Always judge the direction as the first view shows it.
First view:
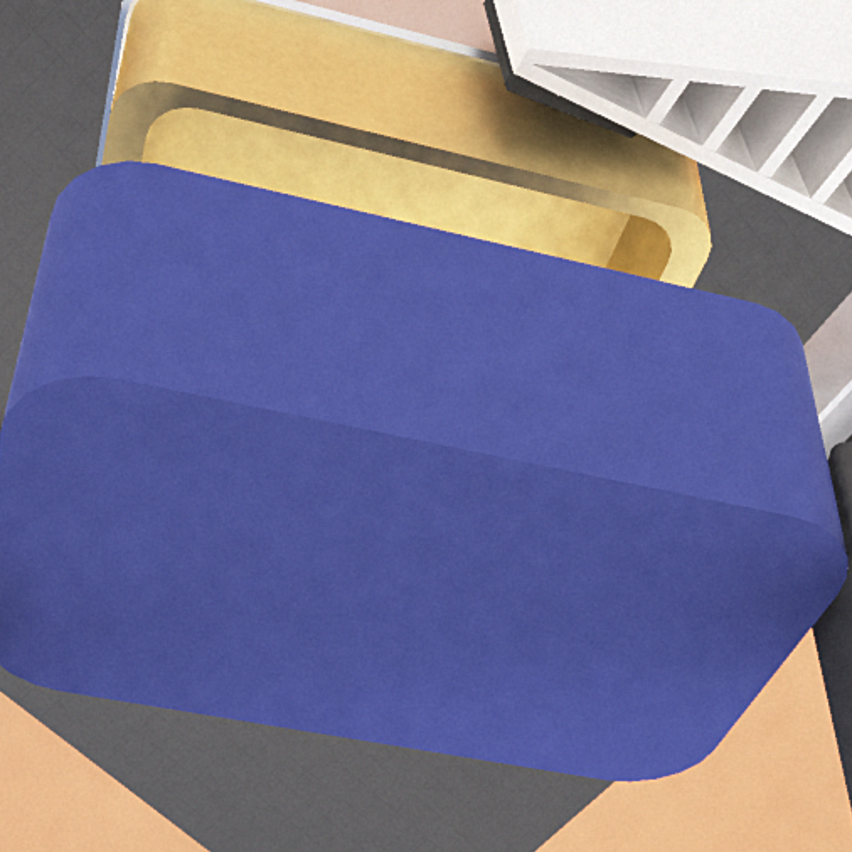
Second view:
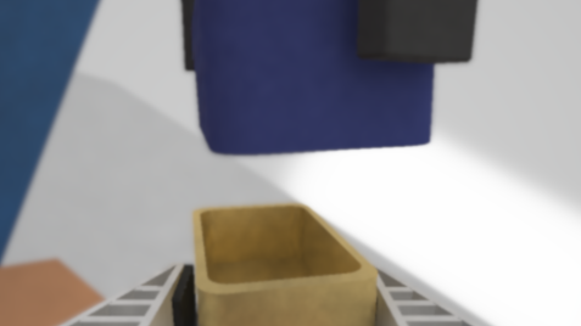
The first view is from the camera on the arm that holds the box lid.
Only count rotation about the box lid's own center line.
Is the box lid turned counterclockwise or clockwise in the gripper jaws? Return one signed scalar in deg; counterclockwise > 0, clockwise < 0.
-18
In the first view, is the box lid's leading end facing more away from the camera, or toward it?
away
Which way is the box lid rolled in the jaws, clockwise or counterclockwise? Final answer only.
clockwise
